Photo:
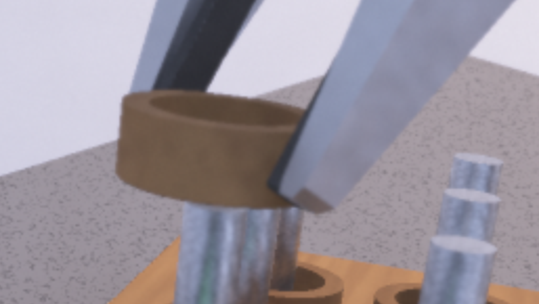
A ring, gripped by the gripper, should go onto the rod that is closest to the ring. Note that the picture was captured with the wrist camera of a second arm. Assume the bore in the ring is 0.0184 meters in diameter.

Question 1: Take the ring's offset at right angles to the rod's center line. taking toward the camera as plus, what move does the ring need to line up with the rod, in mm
-2 mm

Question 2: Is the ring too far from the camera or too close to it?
Too close to the camera, by 2 mm.
